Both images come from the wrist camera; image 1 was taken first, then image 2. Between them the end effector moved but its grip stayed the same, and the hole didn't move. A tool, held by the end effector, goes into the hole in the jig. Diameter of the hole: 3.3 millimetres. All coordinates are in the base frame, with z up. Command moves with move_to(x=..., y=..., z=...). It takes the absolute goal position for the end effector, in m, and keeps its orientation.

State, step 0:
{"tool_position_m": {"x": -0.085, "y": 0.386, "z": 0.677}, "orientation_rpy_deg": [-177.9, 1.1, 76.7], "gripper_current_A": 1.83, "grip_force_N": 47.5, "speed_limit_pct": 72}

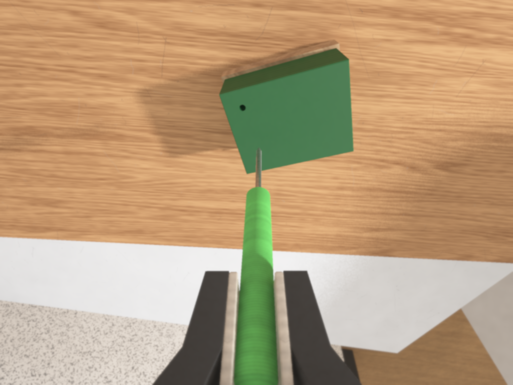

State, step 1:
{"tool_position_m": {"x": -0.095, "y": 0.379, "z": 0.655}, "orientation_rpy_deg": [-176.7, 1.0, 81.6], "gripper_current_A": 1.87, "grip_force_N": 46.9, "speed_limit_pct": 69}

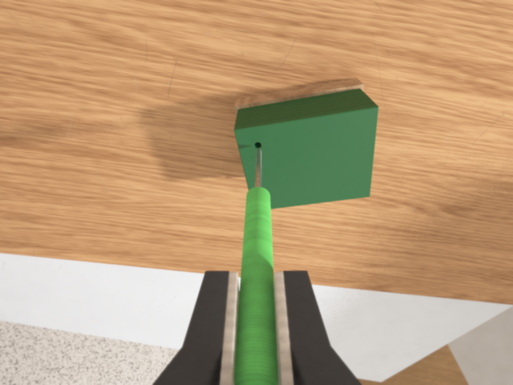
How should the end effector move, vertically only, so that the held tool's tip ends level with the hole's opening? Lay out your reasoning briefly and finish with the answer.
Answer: Now at {"x": -0.095, "y": 0.379, "z": 0.655}
Move by {"x": 0.000, "y": 0.000, "z": -0.002}
x: -0.095 + 0.000 = -0.095
y: 0.379 + 0.000 = 0.379
z: 0.655 - 0.002 = 0.653
=> move_to(x=-0.095, y=0.379, z=0.653)

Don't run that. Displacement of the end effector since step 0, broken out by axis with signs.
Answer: {"x": -0.010, "y": -0.007, "z": -0.022}
